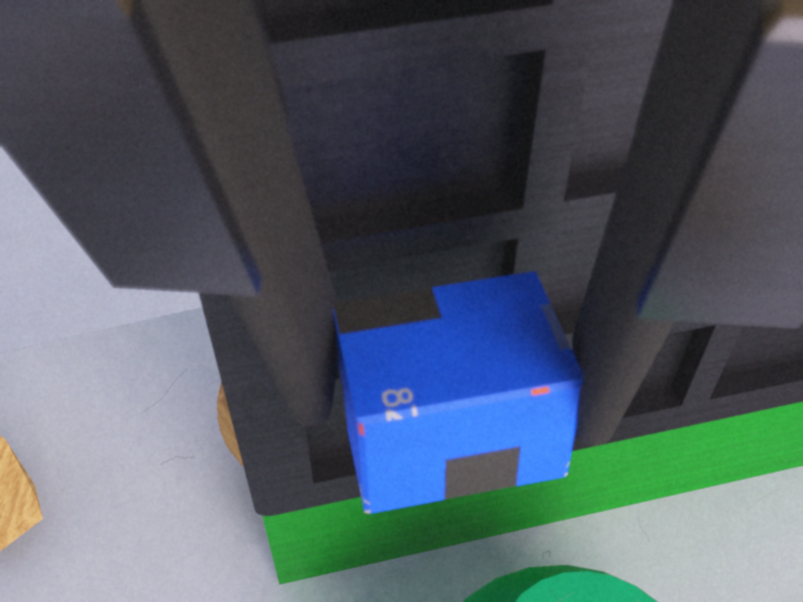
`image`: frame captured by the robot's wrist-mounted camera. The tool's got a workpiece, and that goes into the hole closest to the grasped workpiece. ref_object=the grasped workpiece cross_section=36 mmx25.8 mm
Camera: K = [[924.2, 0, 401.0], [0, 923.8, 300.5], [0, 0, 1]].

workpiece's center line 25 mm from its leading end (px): [468, 443]
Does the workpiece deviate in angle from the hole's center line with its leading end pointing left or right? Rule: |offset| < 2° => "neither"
neither
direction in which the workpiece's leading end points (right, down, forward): [-0.20, -0.68, 0.70]
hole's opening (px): [403, 316]
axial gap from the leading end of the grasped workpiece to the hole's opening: 9.3 mm
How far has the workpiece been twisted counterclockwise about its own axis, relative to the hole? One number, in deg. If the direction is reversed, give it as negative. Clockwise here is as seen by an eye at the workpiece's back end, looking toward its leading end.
0.0
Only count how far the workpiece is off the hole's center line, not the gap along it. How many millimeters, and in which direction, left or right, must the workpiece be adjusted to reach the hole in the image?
4.4 mm, left
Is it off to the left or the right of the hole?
right
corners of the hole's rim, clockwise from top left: [283, 279], [518, 238], [503, 346], [299, 386]
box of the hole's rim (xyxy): [283, 238, 518, 386]
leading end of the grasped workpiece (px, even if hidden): [433, 334]
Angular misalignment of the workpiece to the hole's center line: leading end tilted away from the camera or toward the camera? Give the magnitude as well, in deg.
away, 6.2°
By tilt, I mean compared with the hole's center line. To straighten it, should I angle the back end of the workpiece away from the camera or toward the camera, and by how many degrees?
Away from the camera, 6.2 degrees
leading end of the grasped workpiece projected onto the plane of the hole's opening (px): [421, 296]
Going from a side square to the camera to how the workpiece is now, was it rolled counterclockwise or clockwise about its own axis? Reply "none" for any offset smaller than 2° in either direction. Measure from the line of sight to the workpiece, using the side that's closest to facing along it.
clockwise
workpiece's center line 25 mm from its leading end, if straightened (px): [472, 451]
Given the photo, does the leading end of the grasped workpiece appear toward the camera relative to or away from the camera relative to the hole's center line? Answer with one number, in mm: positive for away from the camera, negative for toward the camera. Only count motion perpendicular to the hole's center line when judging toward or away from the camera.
-4.1
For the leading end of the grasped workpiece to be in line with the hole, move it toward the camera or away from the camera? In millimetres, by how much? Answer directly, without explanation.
away, 4.1 mm
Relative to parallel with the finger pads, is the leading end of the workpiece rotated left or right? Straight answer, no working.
left
